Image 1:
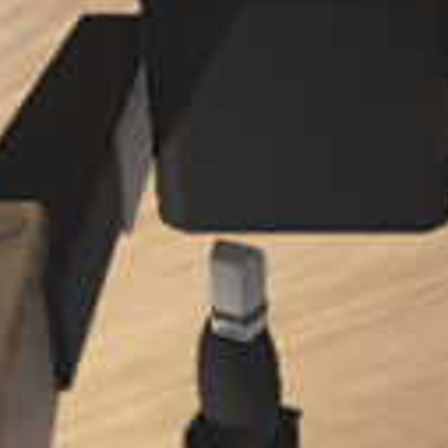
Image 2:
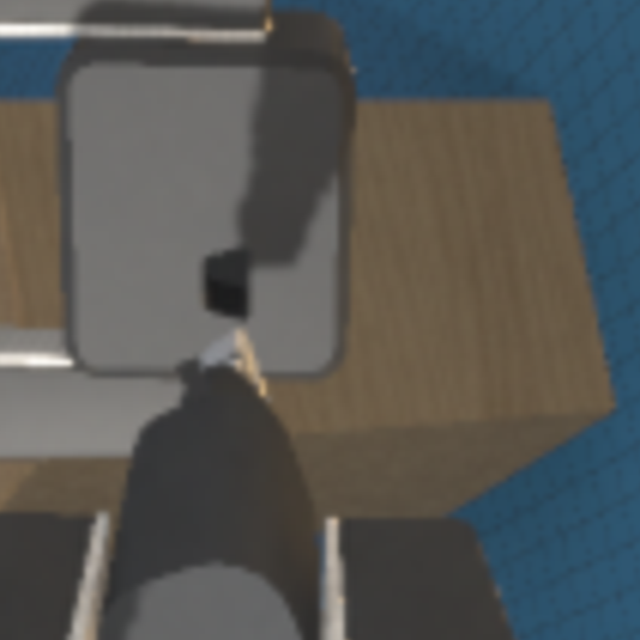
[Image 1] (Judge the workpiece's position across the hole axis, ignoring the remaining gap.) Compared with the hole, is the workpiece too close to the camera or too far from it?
Too far
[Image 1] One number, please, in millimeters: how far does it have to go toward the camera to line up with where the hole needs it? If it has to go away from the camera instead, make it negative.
+1.4 mm
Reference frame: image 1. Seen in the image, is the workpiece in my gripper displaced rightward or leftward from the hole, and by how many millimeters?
Leftward, 3.8 mm
